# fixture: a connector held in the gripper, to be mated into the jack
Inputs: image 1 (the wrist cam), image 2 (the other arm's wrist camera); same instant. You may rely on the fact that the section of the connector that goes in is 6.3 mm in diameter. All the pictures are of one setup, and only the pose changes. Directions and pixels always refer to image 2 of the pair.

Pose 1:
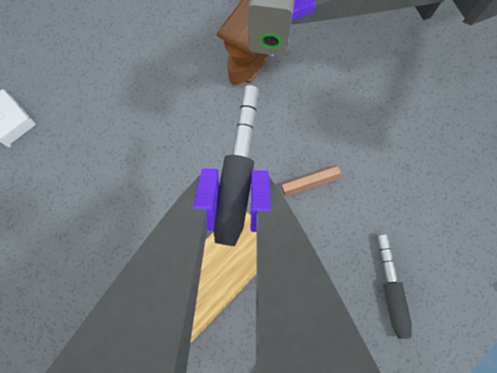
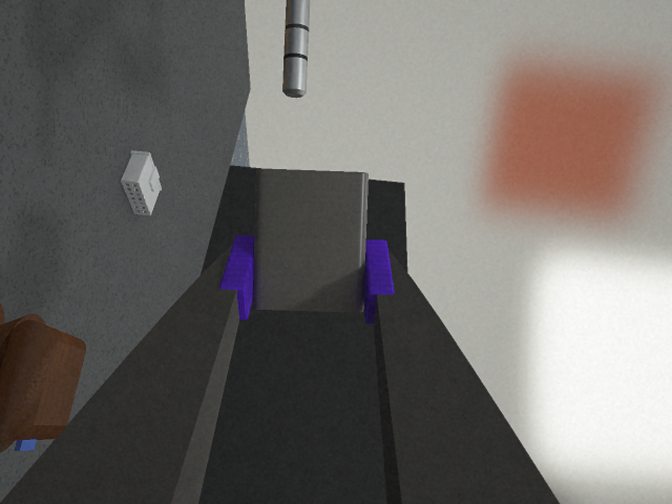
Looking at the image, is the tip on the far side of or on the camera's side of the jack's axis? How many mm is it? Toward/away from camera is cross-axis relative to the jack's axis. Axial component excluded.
far side, 4 mm

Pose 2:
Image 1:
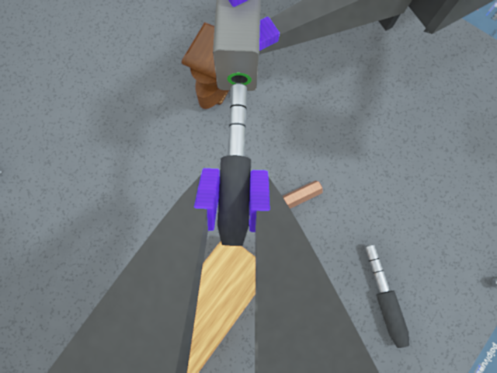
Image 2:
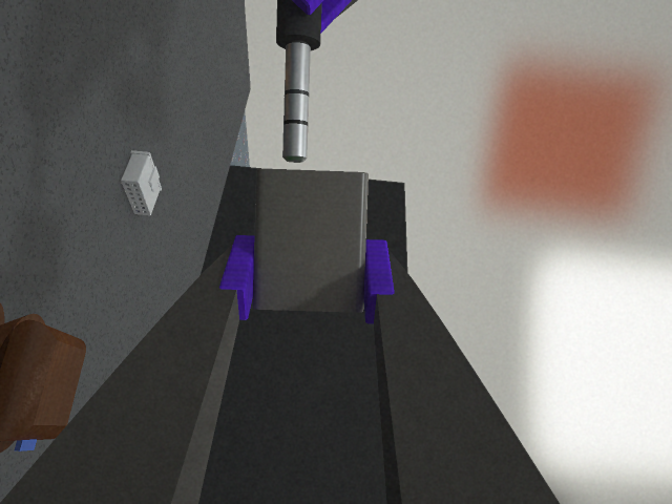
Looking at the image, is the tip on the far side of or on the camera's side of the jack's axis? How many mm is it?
0 mm

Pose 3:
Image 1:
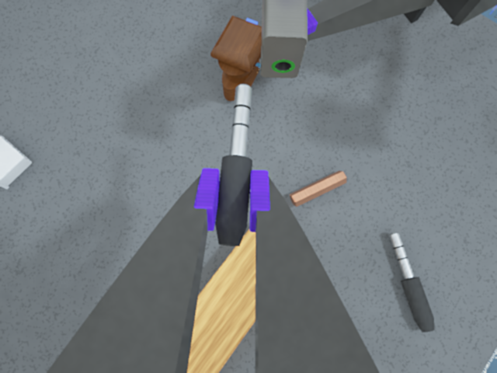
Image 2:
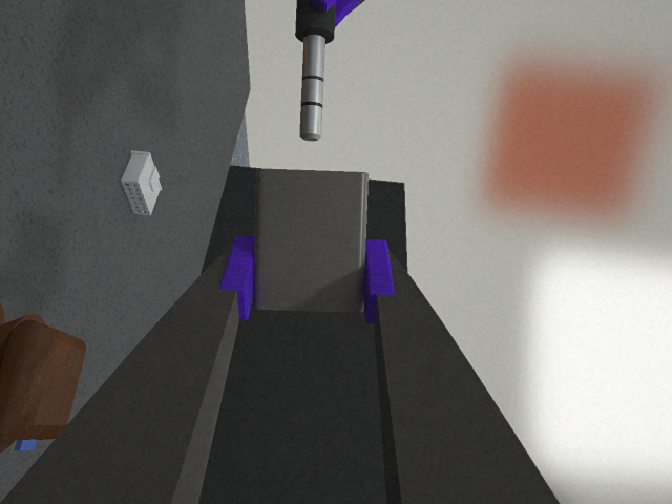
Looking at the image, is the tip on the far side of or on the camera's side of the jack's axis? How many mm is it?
far side, 15 mm

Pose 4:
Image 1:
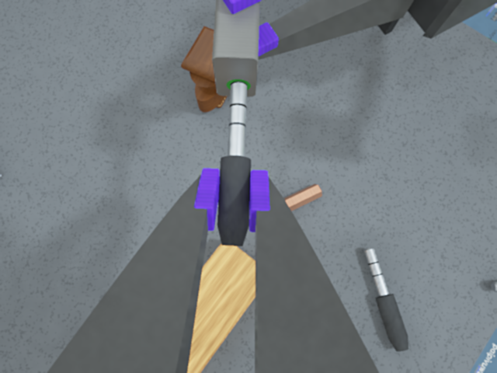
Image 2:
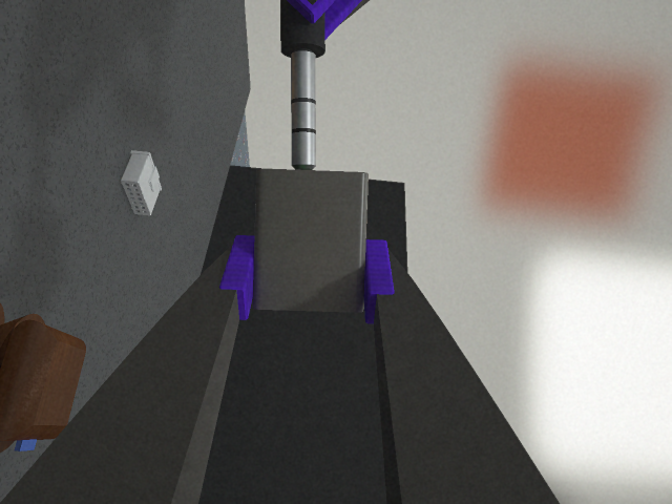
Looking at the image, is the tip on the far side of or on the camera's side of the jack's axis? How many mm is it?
0 mm
